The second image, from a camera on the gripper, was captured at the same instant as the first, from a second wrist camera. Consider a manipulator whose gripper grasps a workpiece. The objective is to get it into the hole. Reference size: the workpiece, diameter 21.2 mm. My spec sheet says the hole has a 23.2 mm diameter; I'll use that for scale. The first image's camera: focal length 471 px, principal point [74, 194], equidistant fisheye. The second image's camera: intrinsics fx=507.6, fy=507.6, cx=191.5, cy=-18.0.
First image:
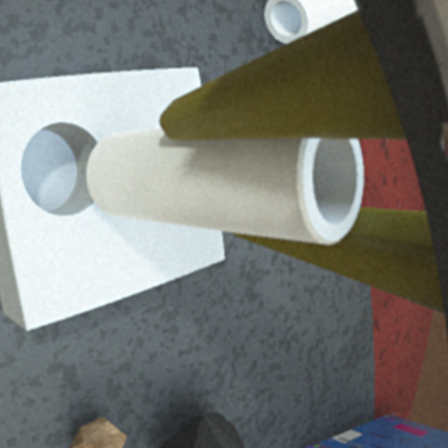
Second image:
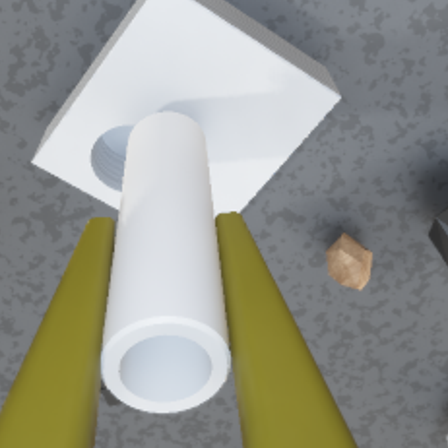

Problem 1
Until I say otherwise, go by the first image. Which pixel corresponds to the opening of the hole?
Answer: [65, 168]
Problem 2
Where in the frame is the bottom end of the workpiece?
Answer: [123, 175]
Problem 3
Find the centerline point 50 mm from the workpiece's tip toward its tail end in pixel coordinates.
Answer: [292, 175]
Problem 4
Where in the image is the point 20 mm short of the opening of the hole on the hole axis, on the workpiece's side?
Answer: [107, 165]
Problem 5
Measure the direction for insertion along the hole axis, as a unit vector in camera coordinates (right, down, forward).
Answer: [-0.46, -0.01, 0.89]
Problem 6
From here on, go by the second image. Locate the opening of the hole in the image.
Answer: [131, 160]
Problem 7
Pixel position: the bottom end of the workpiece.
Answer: [167, 145]
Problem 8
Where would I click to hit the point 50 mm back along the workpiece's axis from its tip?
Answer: [166, 318]
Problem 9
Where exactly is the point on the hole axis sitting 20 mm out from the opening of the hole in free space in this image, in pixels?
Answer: [122, 211]
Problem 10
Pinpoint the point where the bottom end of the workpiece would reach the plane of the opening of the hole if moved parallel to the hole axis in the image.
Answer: [167, 134]
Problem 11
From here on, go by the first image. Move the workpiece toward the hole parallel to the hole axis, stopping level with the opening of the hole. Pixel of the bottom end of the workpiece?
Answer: [112, 175]
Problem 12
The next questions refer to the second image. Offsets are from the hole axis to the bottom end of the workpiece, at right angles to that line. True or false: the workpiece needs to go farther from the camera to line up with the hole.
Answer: True
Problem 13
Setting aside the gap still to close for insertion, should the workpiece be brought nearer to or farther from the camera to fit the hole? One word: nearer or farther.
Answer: farther
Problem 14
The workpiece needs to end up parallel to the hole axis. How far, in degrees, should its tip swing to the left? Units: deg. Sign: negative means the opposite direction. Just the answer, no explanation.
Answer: -1.9
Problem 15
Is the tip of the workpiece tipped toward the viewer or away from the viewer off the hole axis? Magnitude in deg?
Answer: Away, 0.5°
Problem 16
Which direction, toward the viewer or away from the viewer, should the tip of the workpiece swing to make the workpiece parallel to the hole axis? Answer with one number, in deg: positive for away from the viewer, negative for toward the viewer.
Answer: -0.5
